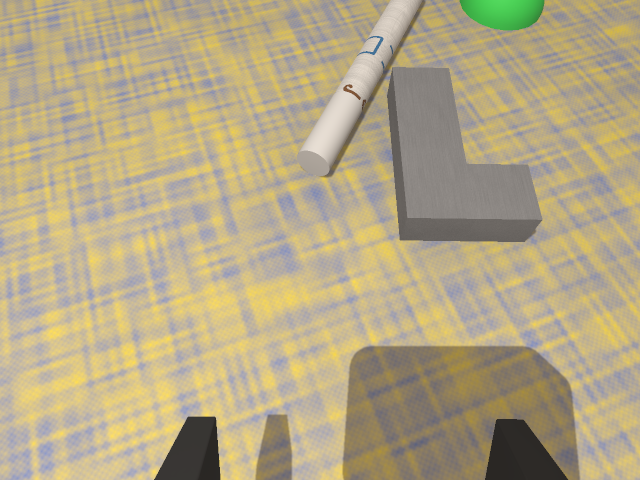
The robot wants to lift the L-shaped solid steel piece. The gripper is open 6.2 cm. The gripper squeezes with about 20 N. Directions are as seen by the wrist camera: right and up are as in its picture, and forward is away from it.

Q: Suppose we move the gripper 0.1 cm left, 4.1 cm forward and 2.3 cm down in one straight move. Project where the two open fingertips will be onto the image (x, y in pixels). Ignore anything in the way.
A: (243, 467) and (440, 468)

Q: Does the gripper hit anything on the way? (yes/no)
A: no
